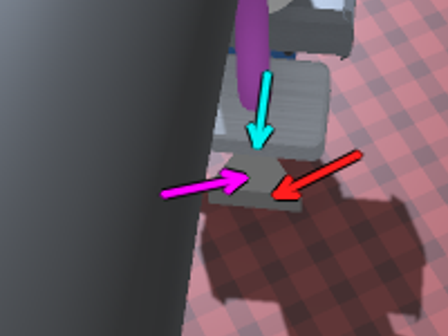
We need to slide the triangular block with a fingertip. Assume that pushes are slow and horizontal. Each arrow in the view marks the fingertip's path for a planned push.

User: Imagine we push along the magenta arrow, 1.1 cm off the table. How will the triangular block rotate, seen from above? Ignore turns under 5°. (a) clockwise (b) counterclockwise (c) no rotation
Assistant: b
